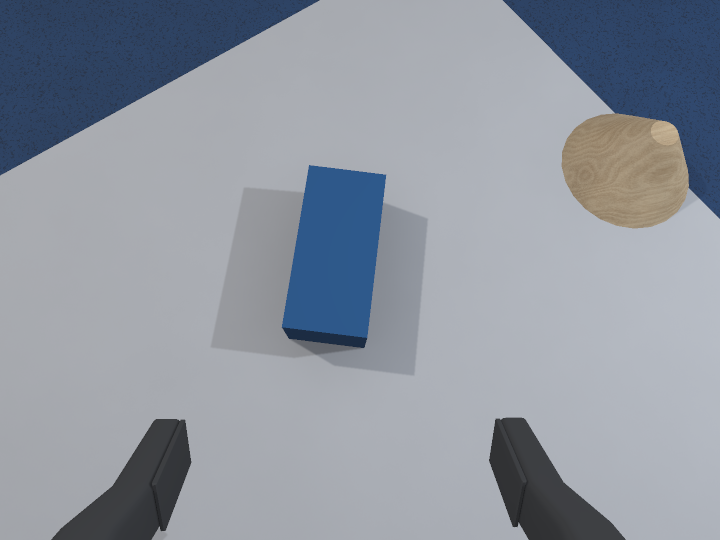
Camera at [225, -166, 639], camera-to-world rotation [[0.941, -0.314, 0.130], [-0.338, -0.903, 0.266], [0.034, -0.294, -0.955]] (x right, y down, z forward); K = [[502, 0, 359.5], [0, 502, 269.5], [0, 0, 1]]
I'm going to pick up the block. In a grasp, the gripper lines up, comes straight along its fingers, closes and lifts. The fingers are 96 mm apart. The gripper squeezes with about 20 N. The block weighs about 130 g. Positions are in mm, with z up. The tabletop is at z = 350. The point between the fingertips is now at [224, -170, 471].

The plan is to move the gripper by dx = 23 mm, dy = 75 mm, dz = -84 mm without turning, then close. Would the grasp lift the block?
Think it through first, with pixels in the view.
Open fingertips: [243, 277] and [427, 278]
Their height above the table: 36 mm
Way in: clear.
The fingers overlap it by 6 mm from their tips.
Width at the pads: 44 mm
Once gripped, the pads press on it about 5° from head-on.
Weight: about 130 g
Center of mass: [337, 257]
The pads can hold that.
Answer: Yes
